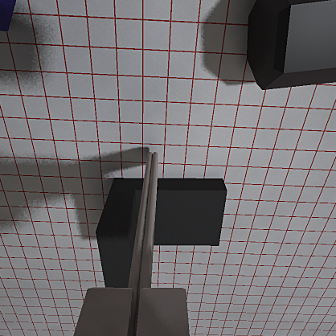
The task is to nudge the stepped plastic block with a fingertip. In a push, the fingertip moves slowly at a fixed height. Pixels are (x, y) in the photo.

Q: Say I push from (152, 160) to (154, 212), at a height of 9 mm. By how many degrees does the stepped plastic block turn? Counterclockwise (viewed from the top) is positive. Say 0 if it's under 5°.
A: 0
